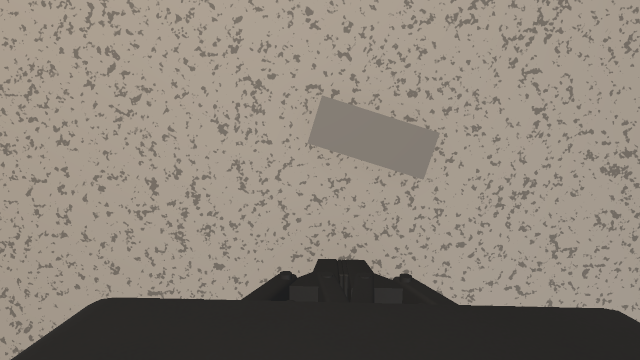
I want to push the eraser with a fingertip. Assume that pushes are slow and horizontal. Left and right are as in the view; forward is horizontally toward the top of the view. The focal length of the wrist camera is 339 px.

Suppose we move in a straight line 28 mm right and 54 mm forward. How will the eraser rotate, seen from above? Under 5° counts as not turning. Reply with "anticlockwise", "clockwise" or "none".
anticlockwise
